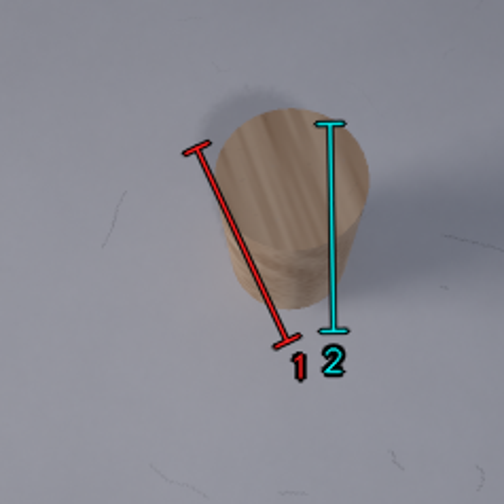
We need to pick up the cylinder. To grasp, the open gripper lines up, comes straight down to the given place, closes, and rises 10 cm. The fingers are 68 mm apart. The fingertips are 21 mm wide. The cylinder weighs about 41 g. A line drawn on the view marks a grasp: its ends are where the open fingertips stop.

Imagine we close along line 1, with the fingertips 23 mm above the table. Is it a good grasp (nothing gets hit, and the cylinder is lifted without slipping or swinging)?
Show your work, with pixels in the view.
Open fingertips: [196, 148] and [287, 341]
Way in: clear.
The fingers overlap it by 33 mm from their tips.
Width at the pads: 36 mm
Once gripped, the pads press on it about 20° from head-on.
Weight: about 41 g
Center of mass: [290, 221], 14 mm horizontally from the middle of where it's gripped
The pads can hold that.
Answer: Yes
